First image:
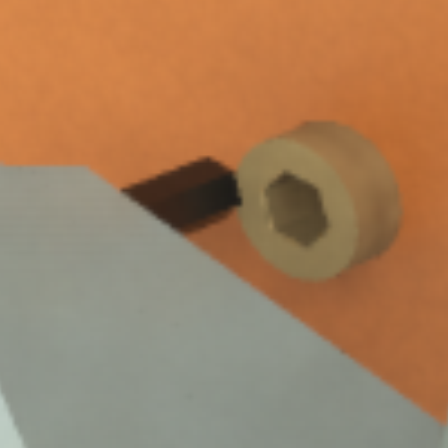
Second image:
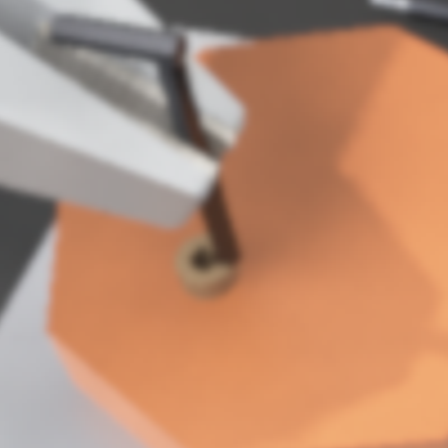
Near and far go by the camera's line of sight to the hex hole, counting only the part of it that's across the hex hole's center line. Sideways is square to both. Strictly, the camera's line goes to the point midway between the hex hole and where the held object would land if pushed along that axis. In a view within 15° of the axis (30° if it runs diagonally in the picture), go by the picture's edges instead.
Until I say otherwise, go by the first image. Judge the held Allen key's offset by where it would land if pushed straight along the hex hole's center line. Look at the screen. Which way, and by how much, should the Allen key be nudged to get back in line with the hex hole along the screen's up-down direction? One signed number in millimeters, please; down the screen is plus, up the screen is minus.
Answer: +3 mm

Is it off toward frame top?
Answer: Yes

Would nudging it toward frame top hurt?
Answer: Yes

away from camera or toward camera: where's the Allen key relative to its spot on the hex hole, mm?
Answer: away from camera, 3 mm
